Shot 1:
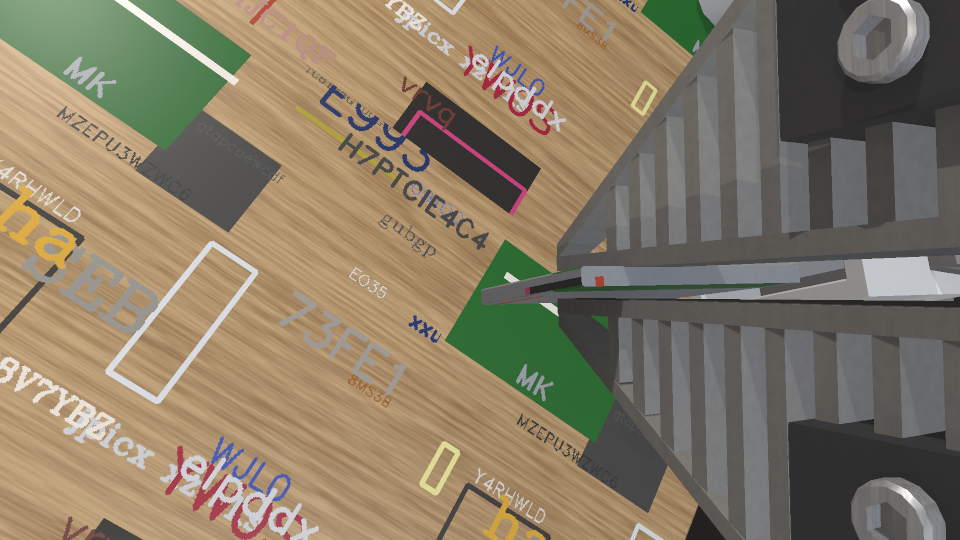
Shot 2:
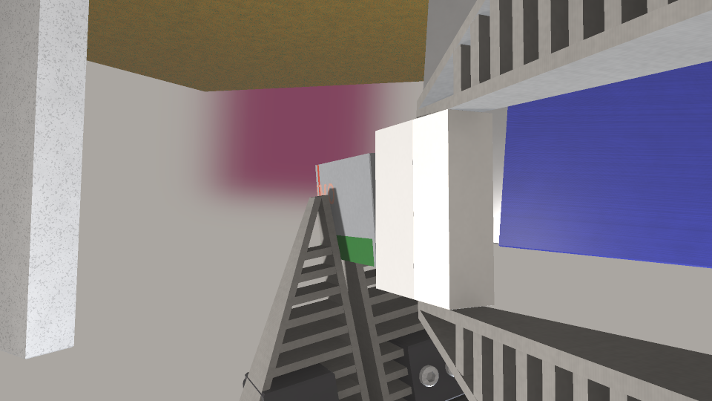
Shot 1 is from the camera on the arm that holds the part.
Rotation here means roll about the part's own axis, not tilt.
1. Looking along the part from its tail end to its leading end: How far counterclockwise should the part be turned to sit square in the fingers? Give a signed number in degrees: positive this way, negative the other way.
-5
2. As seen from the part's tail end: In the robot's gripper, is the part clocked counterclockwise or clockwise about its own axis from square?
counterclockwise
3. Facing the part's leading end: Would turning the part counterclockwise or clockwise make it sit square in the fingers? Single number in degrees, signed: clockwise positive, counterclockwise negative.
-5
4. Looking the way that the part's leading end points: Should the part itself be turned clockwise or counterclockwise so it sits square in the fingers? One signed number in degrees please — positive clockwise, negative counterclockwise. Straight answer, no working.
5
